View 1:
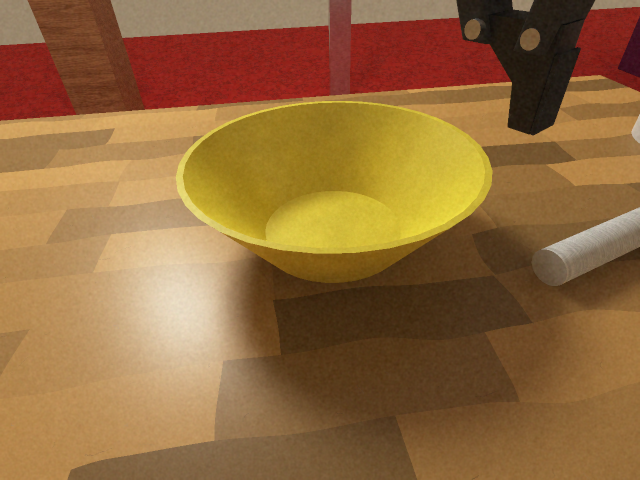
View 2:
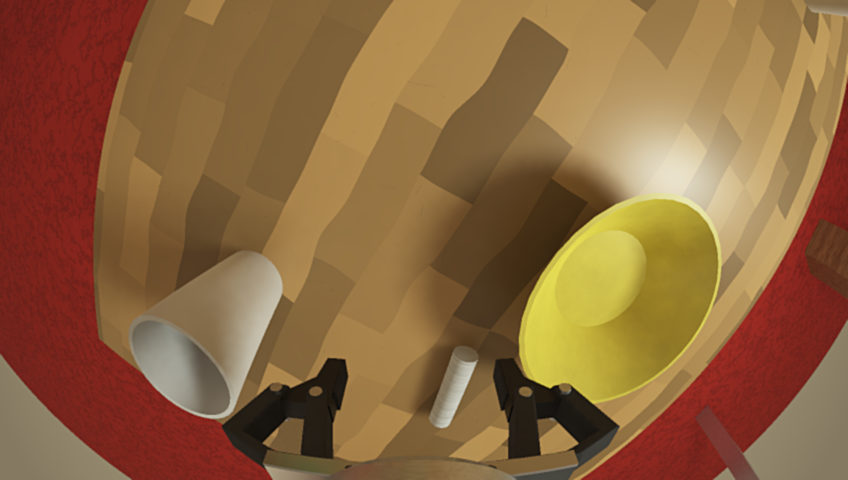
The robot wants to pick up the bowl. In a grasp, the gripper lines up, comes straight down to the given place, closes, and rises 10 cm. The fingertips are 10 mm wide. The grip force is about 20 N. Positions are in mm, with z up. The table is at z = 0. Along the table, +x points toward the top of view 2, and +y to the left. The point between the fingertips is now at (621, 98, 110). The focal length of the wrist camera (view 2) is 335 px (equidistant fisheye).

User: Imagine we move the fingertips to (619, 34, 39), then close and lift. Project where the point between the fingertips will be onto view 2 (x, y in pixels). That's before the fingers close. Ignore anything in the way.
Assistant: (527, 285)

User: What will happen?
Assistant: It swings in the fingers, since they grip too far from its center of mass.

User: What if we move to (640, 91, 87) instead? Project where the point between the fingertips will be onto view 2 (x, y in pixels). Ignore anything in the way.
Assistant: (436, 299)

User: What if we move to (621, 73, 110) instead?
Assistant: (483, 368)

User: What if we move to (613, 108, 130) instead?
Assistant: (392, 421)

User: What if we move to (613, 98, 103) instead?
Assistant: (421, 370)
